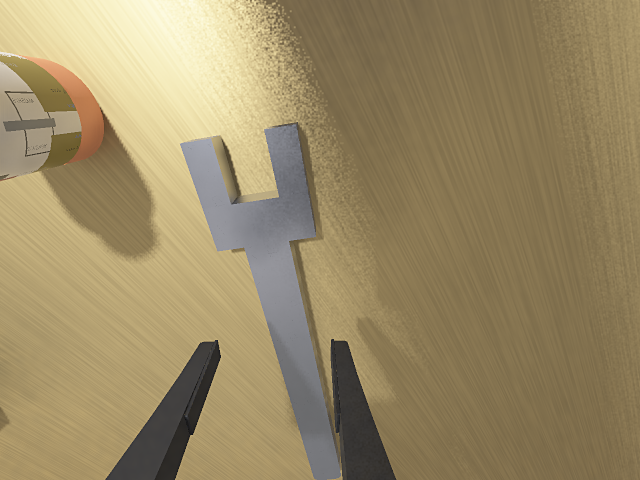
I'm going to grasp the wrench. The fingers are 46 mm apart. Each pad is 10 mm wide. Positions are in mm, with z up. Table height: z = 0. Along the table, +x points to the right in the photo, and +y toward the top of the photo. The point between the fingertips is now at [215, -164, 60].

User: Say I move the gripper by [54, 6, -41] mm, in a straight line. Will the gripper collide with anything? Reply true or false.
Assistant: false

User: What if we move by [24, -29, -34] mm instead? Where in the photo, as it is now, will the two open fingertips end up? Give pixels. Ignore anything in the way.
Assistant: [287, 339] and [368, 338]

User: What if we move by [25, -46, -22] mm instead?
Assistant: [289, 376] and [371, 376]
